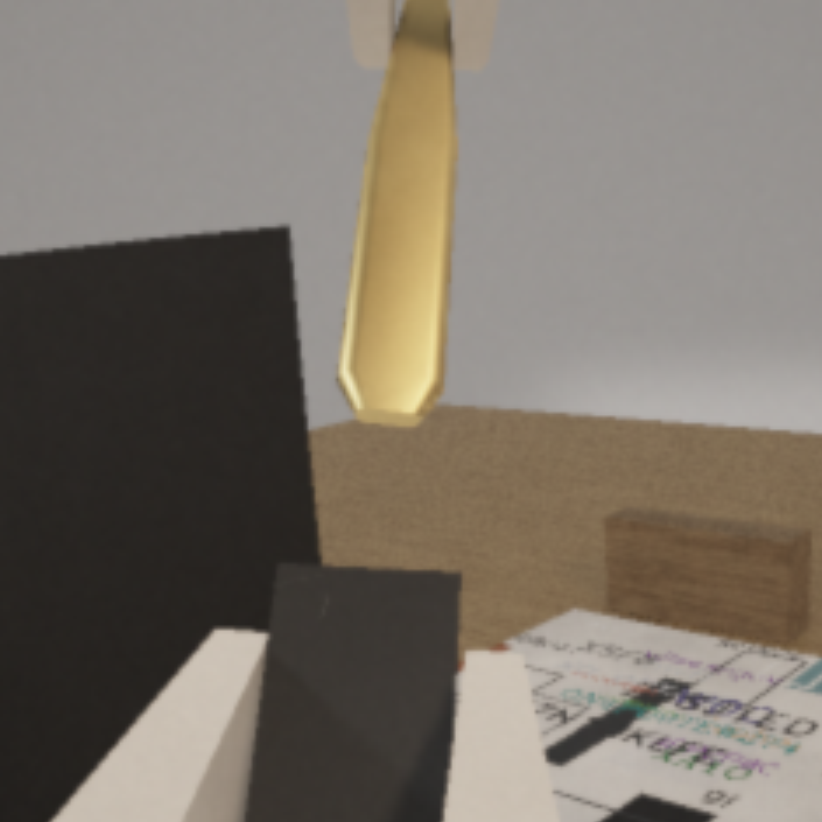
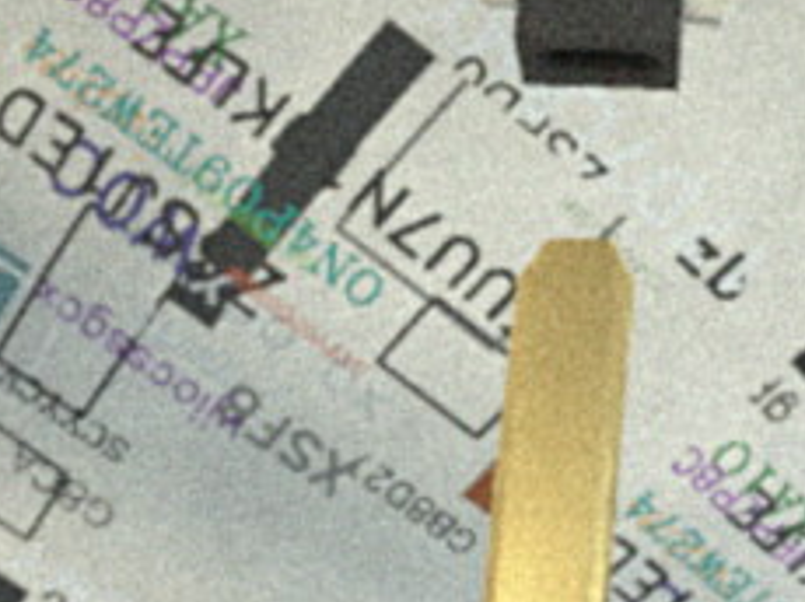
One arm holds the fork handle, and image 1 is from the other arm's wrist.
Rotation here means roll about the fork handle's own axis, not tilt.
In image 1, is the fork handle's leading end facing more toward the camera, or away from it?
Toward

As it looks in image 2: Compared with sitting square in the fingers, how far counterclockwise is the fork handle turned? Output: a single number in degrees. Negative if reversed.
+7

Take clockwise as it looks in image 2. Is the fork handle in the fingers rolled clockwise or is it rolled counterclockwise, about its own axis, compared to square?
Counterclockwise
